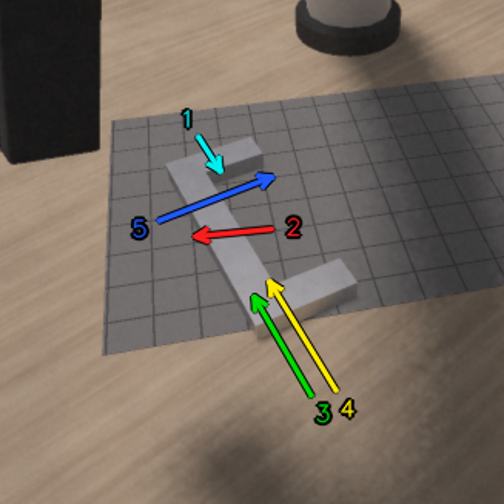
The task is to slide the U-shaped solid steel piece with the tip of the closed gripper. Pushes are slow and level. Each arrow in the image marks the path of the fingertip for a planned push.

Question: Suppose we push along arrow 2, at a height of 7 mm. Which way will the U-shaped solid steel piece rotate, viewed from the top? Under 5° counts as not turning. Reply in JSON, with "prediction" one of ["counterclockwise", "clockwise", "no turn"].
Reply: {"prediction": "clockwise"}
